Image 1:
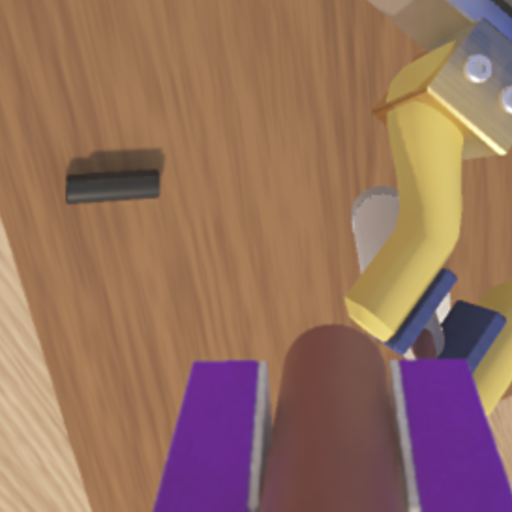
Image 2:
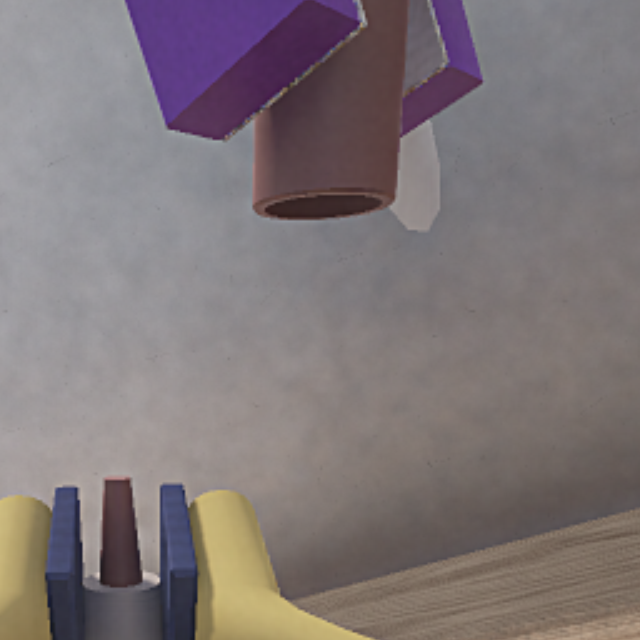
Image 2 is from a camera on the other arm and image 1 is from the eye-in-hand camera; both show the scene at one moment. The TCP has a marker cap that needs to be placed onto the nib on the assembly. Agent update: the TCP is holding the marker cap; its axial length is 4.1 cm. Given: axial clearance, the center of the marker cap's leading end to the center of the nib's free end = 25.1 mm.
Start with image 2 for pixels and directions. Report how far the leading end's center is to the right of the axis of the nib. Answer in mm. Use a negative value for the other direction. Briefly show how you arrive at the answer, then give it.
Leading end at (322,207), nib at (117,477)
Gap along the axis ≈ 25.1 mm
Pushed straight on, it lands at (315,468)
Its miss has a component of 197.9 px right
Scale that way ≈ 9.77 px/mm
Offset = 197.9 / 9.77 = 20.3 mm
Answer: 20.3

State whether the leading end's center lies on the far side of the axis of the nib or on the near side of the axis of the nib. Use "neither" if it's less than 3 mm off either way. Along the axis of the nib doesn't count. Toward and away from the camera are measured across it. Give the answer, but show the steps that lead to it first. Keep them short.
Image 2: leading end at (322,207), nib at (117,477)
Image 1: leading end at (334,373), nib at (430,371)
Let g be the gap along the axis, d the offset away from image 2's camera, and s the offset to the right in image 2
s ≈ 20.3 mm
In image 2 it looks 24.9 mm out along the axis: 0.99 g + 0.16 d - 0.02 s = 24.9
In image 1 it looks -11.7 mm across the axis (right is positive): -0.91 d - 0.41 s = -11.7
Solving: g = 25.0 mm, d = 3.7 mm
Answer: far side

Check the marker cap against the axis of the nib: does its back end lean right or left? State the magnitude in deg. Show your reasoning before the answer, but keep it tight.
Leading end at (322,207)
10 mm back along its center line: (327,90)
If it were straight, that would be at (325,90)
The difference has a component of 2.7 px right
At about 11.2 px/mm, that's 2.7 / 11.2 = 0.2 mm
Its back end leans asin(0.2 / 10) = 1° that way, so its leading end points left
Answer: right, 1 degree
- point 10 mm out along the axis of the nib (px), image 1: (441,406)
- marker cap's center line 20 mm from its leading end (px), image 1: (332,475)
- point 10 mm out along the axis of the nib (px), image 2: (113,378)
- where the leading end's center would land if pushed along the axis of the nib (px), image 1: (330,294)

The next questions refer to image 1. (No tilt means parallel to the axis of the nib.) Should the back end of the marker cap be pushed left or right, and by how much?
Right, 2°

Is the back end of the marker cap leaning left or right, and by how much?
Left, 2°
